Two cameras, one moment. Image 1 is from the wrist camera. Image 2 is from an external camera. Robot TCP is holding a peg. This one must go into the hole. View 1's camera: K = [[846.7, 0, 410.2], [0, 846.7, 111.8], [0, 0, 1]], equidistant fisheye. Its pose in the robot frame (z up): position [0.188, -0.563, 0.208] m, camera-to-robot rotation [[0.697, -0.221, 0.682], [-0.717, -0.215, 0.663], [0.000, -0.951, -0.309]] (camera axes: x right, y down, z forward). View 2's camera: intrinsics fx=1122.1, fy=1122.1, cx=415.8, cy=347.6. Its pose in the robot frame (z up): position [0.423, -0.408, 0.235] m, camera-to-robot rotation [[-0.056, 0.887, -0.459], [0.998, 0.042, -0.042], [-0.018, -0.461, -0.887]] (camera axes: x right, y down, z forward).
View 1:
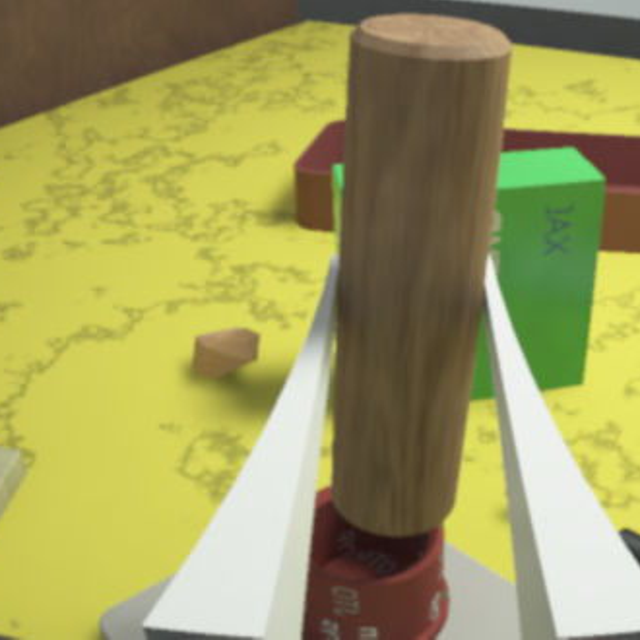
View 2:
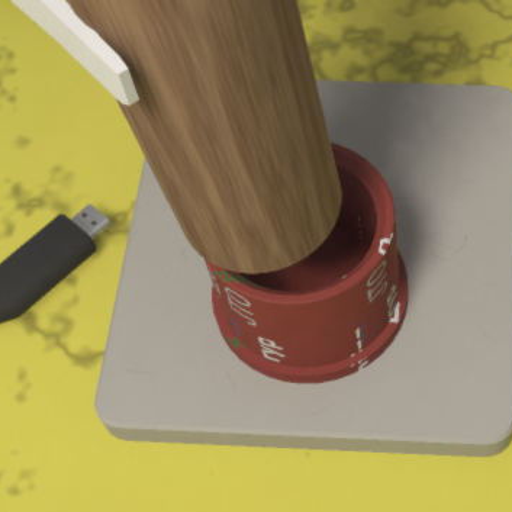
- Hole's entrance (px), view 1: [366, 528]
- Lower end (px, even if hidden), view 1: [393, 497]
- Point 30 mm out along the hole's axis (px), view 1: [362, 444]
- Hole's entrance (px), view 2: [295, 216]
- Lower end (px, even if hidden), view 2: [262, 206]
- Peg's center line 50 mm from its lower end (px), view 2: [200, 37]
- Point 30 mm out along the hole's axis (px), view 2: [277, 124]
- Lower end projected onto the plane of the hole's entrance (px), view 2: [269, 237]
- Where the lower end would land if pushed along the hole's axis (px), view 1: [393, 527]
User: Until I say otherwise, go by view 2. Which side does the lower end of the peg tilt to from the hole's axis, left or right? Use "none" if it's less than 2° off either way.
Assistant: Right
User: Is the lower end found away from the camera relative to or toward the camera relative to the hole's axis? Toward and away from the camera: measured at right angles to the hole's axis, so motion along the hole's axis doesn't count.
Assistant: Toward
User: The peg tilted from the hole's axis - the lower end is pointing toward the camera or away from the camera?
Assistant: Away
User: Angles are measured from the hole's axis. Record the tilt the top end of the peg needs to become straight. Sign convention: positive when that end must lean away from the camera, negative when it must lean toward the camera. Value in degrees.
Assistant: 2°
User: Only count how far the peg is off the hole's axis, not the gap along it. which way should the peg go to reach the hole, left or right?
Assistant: right
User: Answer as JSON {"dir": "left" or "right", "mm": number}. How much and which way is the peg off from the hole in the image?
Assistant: {"dir": "left", "mm": 6}
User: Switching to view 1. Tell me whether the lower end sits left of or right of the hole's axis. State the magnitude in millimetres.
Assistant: Right, 7 mm
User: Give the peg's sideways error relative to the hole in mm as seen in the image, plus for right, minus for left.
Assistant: +7 mm
